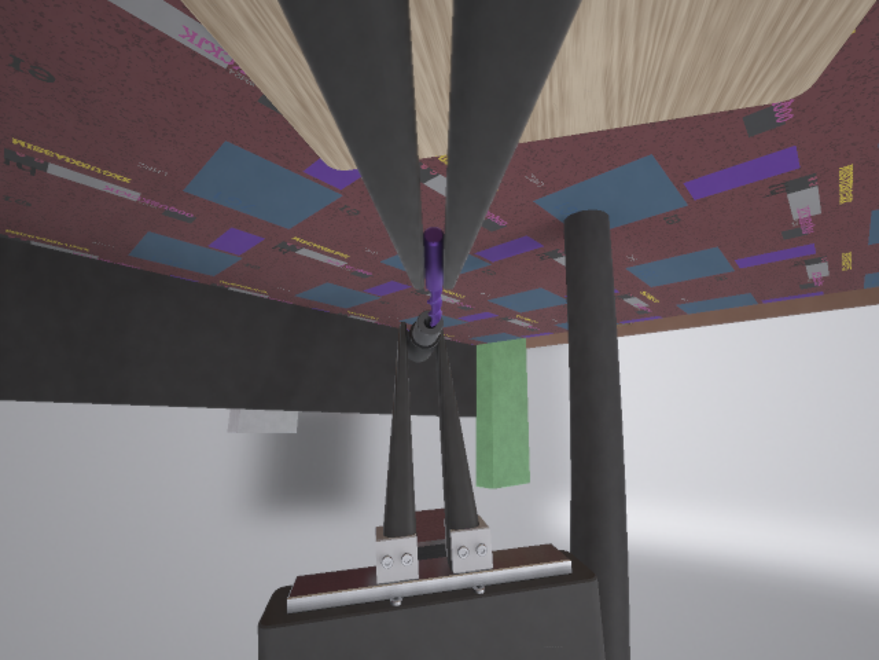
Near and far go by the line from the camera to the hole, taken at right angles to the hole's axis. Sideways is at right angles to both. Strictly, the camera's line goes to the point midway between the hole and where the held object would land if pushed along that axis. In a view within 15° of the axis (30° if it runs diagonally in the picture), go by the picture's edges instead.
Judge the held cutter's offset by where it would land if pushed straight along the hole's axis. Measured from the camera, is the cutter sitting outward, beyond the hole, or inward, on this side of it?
Inward
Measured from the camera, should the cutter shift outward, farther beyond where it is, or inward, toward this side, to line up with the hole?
Outward
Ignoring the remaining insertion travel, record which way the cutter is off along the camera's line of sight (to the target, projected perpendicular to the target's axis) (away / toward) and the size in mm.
Toward, 2.6 mm
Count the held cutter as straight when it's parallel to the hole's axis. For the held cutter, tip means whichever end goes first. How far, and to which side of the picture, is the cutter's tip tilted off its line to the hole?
8° to the right
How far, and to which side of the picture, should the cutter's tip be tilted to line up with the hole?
8° to the left
